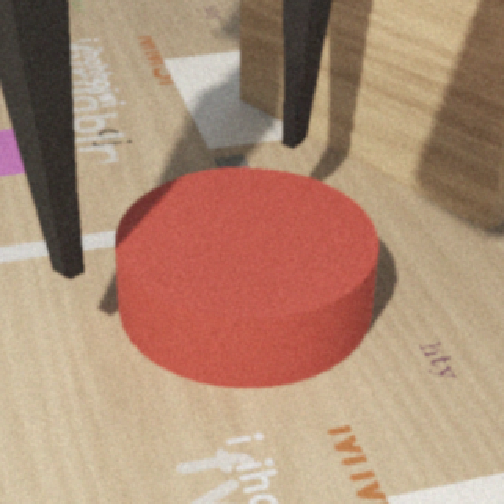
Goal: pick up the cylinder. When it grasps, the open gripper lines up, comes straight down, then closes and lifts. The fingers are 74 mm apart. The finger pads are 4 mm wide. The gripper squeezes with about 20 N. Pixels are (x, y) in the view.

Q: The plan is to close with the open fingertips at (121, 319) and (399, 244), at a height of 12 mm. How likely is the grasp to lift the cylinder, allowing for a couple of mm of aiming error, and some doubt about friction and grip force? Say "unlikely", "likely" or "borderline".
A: likely
